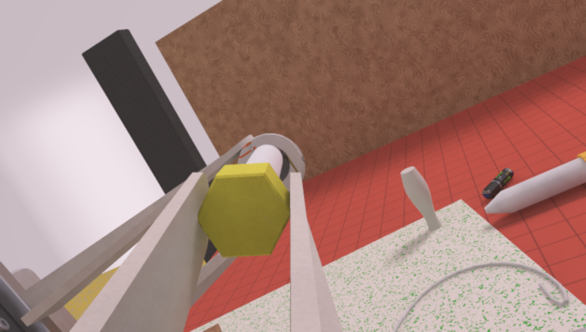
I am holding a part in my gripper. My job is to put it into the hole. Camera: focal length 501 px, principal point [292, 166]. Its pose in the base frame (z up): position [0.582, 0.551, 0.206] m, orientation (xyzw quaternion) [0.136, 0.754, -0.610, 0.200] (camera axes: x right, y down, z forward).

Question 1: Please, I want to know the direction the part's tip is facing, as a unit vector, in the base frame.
[0.04, -1.00, -0.03]
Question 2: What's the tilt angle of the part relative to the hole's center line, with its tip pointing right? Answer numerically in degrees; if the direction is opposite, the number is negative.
1
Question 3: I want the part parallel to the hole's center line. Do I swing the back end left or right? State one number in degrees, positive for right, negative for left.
1
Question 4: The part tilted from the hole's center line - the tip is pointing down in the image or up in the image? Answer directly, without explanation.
Up
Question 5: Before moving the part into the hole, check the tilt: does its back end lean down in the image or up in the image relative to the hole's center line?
Down
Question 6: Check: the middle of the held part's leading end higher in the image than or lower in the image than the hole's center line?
Higher
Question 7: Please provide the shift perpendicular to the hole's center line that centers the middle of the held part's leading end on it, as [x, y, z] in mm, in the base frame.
[-0.1, 0.4, -1.9]
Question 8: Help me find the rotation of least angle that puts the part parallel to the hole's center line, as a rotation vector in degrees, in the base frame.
[9, 0, 7]
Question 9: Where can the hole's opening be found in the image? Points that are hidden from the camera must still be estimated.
[270, 165]
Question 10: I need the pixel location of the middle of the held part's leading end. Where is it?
[267, 160]
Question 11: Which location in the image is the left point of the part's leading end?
[251, 160]
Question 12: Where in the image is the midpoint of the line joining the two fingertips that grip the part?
[249, 199]
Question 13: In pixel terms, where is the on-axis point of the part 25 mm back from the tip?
[261, 173]
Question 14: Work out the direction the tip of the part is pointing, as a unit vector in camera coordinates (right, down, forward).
[0.02, -0.17, 0.99]
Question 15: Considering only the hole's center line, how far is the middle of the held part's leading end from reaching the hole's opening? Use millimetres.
Can't tell exactly when looking along the axis: probably 0 to 13 mm. A look from the side would settle it.
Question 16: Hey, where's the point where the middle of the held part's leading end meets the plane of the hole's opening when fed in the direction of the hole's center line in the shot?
[267, 160]
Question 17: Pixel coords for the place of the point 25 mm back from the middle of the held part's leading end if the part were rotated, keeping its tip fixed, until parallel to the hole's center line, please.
[263, 156]
